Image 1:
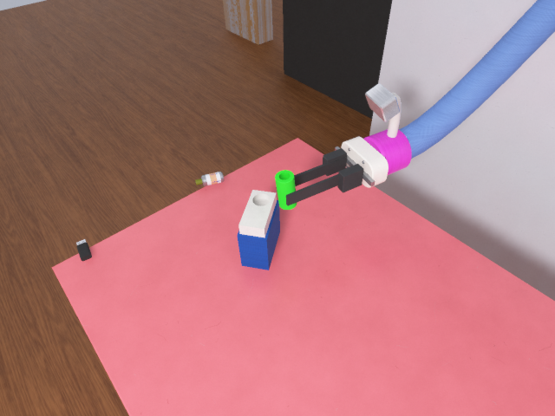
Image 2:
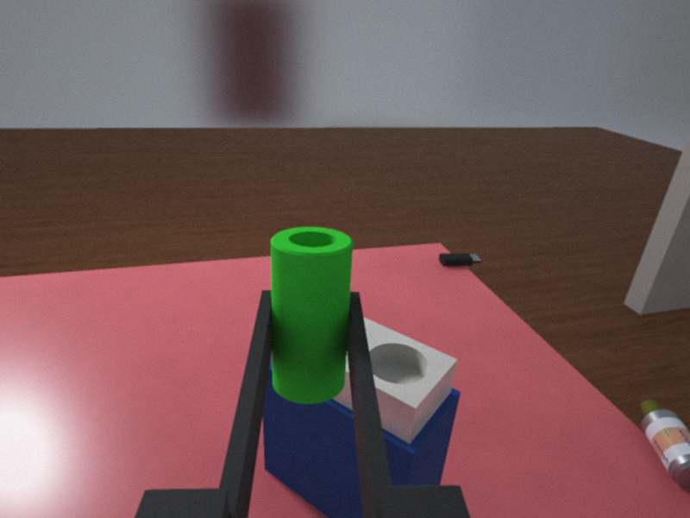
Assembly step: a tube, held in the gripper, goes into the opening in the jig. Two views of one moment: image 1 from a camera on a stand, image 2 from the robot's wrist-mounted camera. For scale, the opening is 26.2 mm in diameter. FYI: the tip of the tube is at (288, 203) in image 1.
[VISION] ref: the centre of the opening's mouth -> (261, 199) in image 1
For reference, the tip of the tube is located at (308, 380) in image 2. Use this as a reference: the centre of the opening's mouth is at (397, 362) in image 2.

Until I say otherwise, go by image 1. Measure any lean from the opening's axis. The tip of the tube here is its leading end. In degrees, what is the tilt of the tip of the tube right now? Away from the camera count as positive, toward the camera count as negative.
+2°
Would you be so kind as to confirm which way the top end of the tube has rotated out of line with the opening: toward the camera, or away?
Toward
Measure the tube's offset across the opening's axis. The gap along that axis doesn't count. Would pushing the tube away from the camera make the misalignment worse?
No
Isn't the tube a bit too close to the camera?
Yes
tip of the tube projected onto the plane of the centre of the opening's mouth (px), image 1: (288, 209)
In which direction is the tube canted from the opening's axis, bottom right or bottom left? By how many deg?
right, 5°
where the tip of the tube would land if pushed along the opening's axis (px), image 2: (308, 406)
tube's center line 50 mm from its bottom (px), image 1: (284, 177)
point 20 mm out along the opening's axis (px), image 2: (402, 322)
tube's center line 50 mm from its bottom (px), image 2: (312, 245)
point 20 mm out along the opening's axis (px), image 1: (260, 189)
